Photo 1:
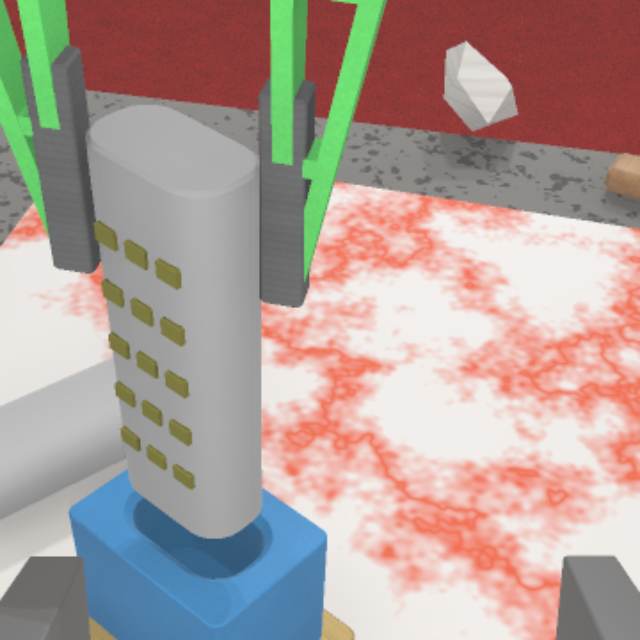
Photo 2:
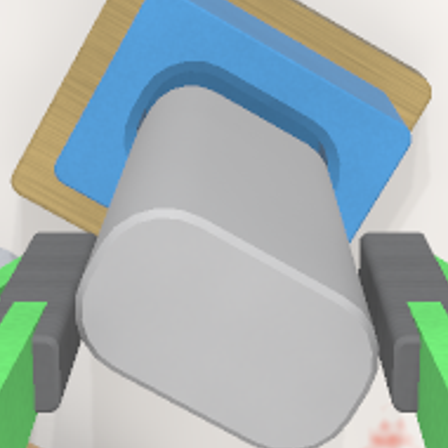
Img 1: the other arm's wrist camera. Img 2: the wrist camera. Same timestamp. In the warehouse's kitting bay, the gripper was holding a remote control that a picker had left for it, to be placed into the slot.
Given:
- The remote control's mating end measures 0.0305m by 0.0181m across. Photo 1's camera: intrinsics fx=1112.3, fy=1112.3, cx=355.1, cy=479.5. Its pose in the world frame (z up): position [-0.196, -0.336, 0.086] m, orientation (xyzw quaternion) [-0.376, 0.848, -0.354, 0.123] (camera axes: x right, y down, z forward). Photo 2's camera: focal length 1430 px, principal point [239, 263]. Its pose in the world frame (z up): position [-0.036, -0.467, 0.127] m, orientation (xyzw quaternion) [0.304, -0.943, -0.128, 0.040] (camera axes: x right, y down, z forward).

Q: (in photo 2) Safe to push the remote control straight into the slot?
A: Yes. It's lined up and straight, so push it straight in.

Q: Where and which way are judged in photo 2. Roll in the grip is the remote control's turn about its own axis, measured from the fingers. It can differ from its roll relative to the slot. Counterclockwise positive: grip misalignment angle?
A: -29.9°

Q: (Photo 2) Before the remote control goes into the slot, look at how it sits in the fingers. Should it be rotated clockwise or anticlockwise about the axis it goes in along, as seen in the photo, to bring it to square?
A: It should be rotated anticlockwise.
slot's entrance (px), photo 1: [197, 522]
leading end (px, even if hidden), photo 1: [195, 491]
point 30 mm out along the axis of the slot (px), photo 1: [190, 423]
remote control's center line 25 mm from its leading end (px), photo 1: [189, 405]
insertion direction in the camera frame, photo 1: [-0.06, 0.69, 0.72]
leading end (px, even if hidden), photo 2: [231, 168]
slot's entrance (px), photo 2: [232, 154]
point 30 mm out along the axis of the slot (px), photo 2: [231, 196]
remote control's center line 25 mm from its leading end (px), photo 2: [230, 205]
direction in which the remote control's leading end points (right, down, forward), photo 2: [0.00, -0.27, 0.96]
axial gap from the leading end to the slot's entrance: 10.2 mm
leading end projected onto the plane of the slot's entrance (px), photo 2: [232, 155]
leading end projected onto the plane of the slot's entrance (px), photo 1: [197, 523]
